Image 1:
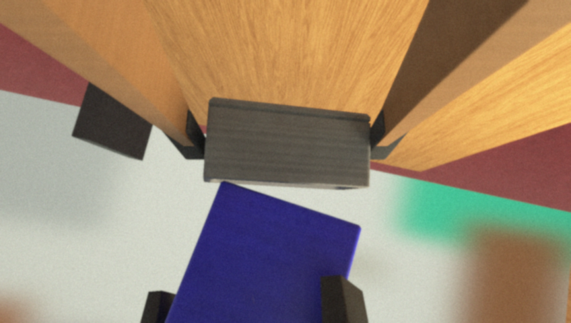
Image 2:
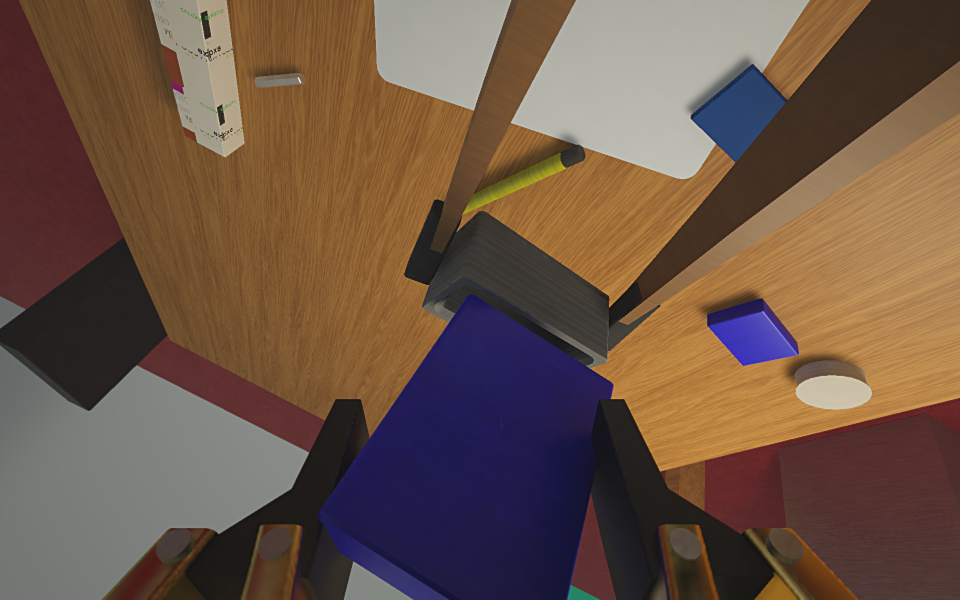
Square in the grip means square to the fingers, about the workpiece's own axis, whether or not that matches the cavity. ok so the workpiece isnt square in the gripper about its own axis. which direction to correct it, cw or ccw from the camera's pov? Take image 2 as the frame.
ccw
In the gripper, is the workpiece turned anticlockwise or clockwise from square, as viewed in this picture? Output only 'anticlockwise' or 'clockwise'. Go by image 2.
clockwise
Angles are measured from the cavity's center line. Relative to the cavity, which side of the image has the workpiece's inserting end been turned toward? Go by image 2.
Right
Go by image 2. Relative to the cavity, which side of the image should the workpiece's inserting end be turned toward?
Left
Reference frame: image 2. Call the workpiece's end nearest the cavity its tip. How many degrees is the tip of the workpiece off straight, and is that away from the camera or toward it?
14°, away from the camera
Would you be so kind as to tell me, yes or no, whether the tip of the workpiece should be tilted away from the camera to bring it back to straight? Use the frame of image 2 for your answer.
No
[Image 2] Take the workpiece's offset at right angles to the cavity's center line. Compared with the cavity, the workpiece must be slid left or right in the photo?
Left
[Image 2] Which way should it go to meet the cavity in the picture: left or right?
Left
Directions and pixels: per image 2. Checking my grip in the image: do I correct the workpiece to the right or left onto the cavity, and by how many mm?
Left, 4.8 mm
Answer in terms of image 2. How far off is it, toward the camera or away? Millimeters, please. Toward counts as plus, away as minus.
+4.7 mm
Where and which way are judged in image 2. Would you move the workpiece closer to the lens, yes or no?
No
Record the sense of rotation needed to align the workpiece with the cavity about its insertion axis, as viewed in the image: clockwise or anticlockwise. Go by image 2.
clockwise
